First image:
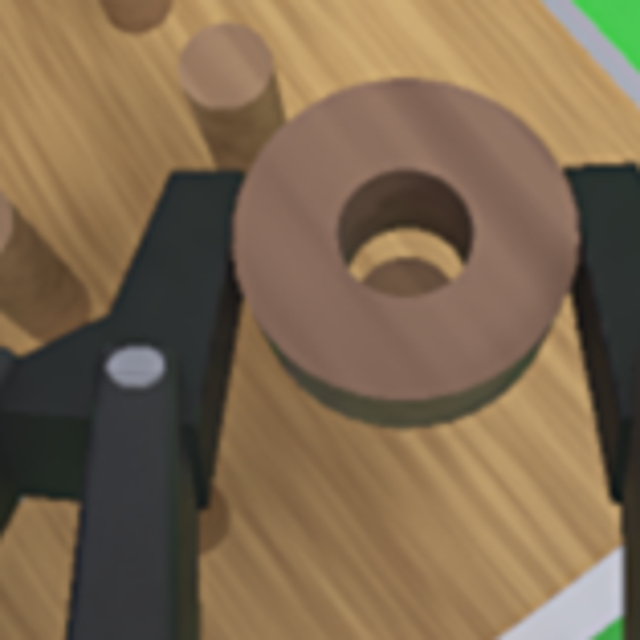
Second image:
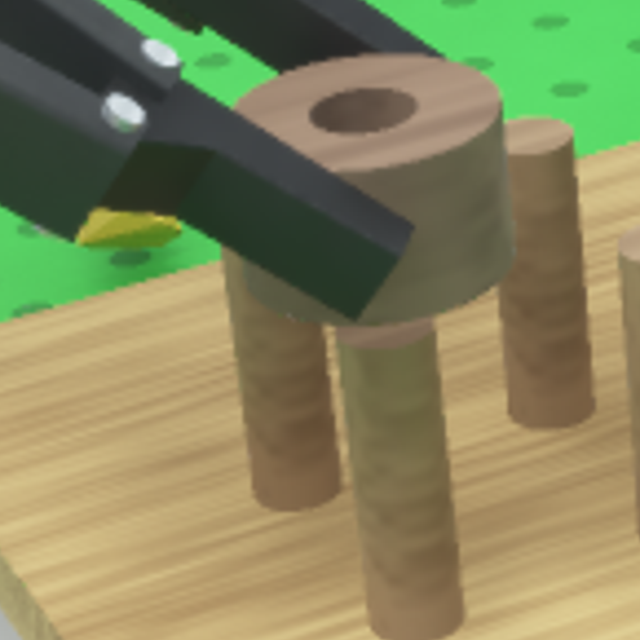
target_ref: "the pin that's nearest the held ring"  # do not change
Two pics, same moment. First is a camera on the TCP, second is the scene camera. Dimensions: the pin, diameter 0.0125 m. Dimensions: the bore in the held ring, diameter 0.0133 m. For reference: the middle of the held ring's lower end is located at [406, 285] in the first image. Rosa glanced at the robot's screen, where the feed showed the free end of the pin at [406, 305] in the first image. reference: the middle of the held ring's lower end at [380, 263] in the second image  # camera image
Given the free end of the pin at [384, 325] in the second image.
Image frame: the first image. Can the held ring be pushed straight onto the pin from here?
Yes. It's lined up and straight, so push it straight on.
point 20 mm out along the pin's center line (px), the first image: [405, 260]
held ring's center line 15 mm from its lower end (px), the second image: [367, 152]
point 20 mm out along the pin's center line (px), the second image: [368, 179]
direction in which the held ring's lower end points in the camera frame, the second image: [0.08, 0.88, 0.46]
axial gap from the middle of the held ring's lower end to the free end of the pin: 8.6 mm
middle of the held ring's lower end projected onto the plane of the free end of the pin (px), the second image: [386, 325]
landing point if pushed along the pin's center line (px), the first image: [406, 303]
